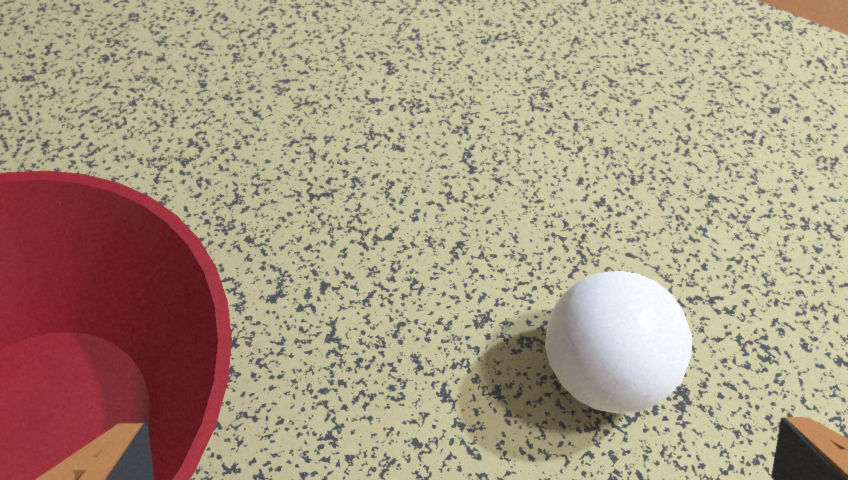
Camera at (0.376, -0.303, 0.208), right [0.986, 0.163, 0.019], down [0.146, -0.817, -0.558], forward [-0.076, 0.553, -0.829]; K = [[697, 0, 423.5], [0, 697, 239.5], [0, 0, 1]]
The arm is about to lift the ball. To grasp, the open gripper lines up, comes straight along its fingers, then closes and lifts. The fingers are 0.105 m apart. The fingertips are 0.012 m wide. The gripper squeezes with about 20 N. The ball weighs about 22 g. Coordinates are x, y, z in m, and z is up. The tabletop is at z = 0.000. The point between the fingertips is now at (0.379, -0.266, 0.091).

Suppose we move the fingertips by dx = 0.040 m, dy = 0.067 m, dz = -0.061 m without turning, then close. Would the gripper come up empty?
No.

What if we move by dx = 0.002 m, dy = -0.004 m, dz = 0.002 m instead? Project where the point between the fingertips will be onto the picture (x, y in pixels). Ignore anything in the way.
(476, 475)

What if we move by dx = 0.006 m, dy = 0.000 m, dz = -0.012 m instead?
(496, 477)

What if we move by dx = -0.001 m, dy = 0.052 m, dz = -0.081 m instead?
(468, 364)
